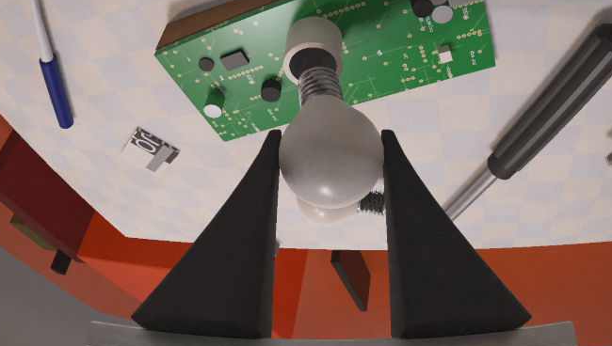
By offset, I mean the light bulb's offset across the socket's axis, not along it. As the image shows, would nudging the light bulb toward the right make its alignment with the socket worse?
Yes
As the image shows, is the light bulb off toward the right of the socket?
Yes
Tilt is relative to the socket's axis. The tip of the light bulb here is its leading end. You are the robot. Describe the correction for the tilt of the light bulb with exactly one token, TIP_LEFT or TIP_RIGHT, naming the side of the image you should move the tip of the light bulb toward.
TIP_RIGHT
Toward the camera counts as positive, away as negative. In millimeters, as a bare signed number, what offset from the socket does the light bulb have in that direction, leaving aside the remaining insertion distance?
-4
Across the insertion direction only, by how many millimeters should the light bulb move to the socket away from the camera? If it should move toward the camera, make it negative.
-4 mm
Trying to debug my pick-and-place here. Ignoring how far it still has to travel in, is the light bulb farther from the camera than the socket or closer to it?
Farther
